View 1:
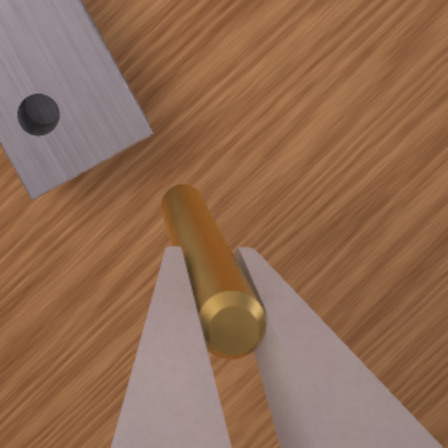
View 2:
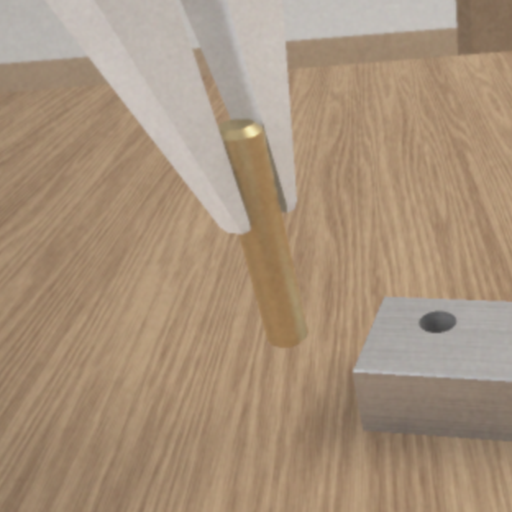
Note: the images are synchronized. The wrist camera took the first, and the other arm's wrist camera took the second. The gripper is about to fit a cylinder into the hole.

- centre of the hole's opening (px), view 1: (38, 114)
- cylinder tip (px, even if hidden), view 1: (181, 203)
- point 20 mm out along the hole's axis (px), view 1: (28, 132)
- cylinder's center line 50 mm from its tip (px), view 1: (227, 315)
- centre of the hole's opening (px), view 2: (437, 321)
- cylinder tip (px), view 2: (288, 339)
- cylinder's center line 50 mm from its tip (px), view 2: (240, 145)
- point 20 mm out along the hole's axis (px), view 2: (433, 258)
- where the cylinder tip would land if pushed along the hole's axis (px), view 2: (294, 362)
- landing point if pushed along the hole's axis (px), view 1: (177, 193)
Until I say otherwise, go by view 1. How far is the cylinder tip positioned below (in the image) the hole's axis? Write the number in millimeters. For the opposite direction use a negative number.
20
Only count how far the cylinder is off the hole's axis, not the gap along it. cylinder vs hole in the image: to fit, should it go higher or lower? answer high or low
high
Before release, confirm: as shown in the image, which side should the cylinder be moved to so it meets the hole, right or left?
Left
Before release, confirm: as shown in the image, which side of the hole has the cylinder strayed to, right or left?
Right
